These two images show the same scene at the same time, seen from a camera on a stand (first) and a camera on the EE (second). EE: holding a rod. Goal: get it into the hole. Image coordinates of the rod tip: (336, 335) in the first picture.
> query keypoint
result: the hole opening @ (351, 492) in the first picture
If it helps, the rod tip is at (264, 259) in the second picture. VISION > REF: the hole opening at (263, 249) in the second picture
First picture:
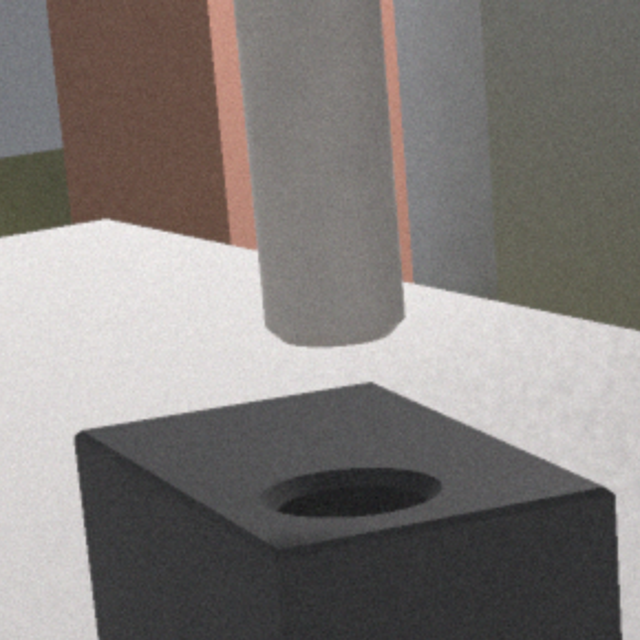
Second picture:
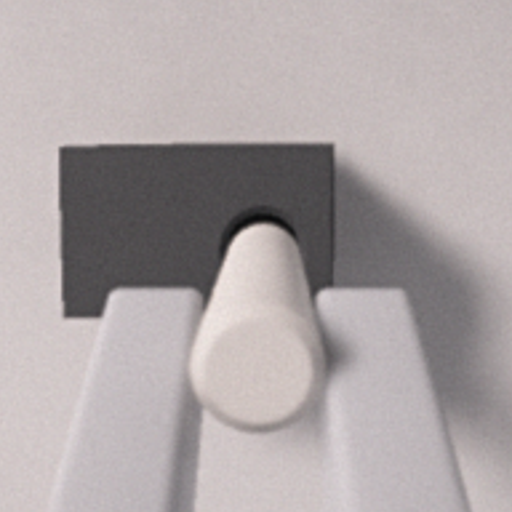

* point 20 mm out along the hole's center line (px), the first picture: (334, 289)
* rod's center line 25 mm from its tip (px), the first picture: (313, 67)
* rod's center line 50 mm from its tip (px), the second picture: (261, 301)
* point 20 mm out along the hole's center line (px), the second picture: (263, 261)
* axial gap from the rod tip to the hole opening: 15.6 mm
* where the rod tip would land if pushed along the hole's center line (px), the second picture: (263, 250)
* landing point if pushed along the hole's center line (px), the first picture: (349, 492)
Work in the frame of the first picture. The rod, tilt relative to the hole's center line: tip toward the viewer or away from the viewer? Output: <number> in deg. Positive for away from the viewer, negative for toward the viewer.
-1
